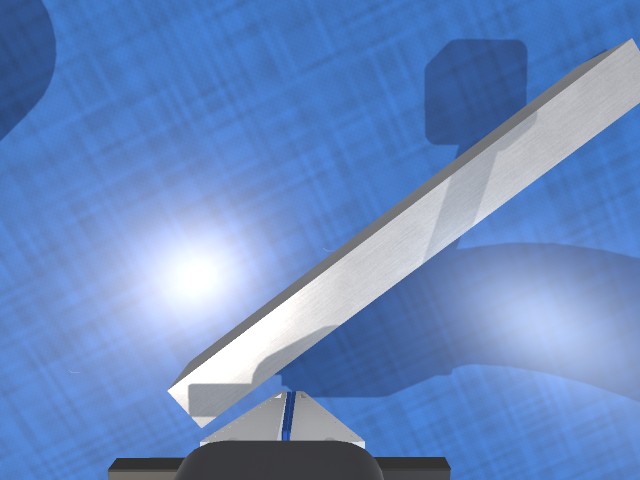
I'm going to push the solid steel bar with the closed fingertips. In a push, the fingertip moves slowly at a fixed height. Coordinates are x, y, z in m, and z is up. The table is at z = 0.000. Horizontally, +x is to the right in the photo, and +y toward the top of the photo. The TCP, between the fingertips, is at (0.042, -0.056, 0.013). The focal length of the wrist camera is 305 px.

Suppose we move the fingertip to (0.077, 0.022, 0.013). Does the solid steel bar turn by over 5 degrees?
Yes.

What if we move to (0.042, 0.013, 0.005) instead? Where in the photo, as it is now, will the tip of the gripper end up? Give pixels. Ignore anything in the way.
(291, 266)
